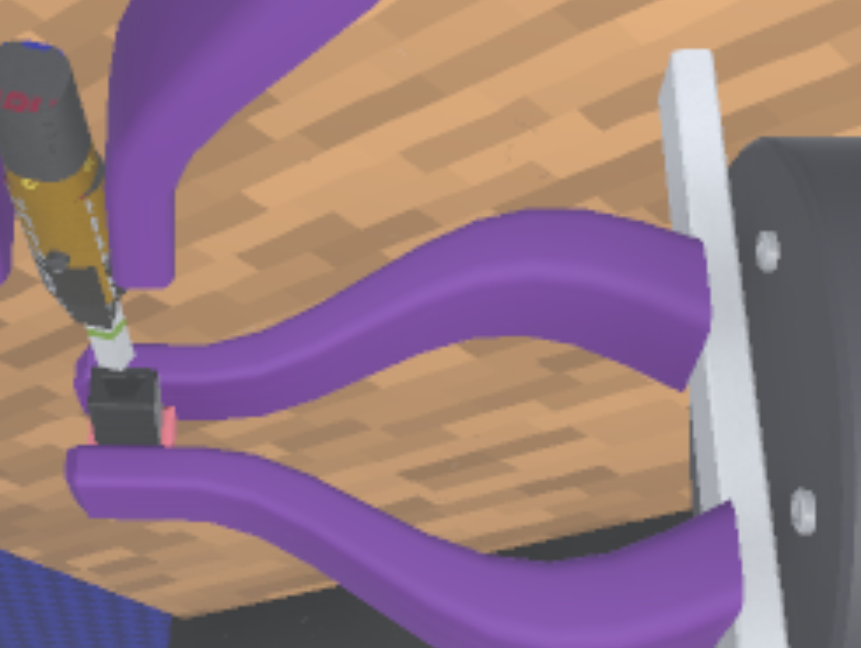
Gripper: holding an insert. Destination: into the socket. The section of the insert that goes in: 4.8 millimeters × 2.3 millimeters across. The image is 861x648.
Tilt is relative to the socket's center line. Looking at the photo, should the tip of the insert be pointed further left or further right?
It should be pointed further left.
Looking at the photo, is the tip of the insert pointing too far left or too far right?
It's pointing too far right.
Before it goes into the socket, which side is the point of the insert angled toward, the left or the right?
It's angled toward the right.
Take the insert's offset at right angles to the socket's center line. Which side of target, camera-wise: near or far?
Near.
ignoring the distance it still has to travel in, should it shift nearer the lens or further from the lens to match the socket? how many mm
further from the lens, 2 mm
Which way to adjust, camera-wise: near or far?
Far.
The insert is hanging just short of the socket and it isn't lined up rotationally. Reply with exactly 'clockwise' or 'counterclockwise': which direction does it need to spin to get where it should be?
counterclockwise
